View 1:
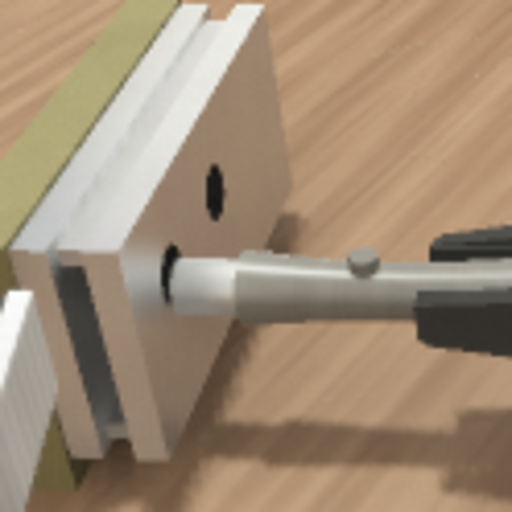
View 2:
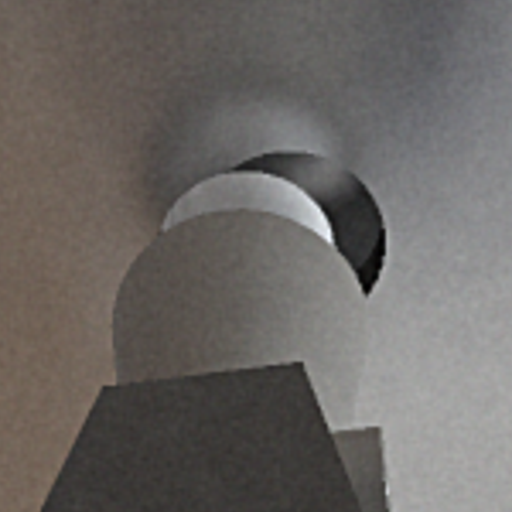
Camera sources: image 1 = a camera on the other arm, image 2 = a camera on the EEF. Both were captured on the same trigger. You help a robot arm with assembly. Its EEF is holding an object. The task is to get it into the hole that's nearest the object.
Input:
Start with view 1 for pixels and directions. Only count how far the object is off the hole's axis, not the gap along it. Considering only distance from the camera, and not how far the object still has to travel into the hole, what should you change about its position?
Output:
Move it closer to the camera
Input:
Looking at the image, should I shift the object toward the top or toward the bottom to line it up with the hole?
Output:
Shift it toward the top of the image.
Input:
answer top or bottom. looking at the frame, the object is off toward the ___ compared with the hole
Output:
bottom
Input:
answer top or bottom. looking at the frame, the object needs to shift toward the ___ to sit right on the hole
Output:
top
